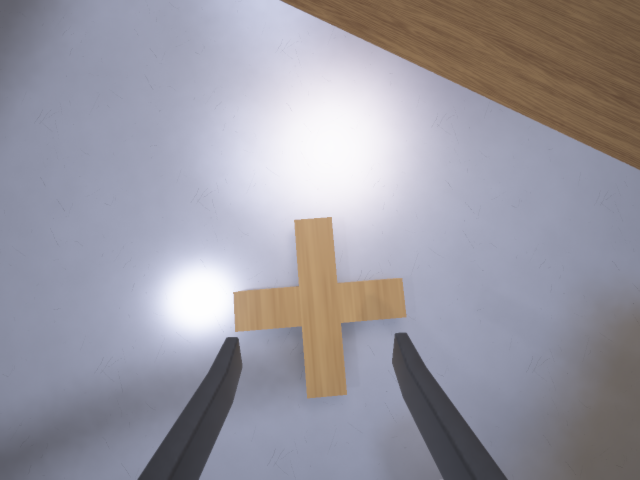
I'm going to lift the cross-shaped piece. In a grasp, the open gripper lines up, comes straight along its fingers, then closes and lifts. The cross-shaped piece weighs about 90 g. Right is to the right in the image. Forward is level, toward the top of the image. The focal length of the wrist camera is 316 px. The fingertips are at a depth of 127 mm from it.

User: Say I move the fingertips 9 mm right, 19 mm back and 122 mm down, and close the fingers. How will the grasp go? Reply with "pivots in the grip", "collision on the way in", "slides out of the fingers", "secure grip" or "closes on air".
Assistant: secure grip

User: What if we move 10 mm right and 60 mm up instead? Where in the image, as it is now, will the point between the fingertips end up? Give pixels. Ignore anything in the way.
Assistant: (365, 417)

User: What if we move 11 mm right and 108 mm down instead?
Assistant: (330, 316)
